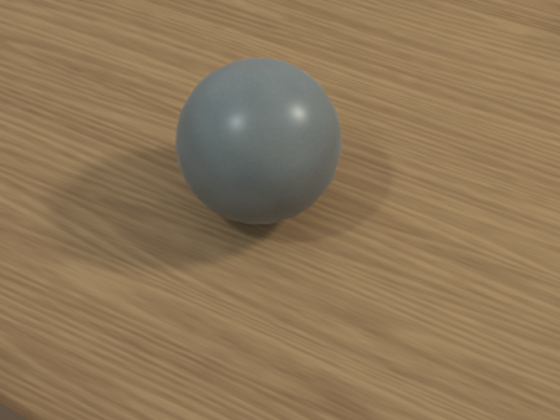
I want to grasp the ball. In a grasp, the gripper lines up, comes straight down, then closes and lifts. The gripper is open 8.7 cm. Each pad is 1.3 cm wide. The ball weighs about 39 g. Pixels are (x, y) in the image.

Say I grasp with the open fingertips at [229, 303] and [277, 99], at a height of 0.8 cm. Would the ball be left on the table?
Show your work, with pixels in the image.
Way in: clear.
The fingers overlap it by 4.2 cm from their tips.
Width at the pads: 4.9 cm
Once gripped, the pads press on it head-on.
Weight: about 39 g
Center of mass: [258, 141], 0.1 cm horizontally from the middle of where it's gripped
The pads can hold that.
Answer: No.
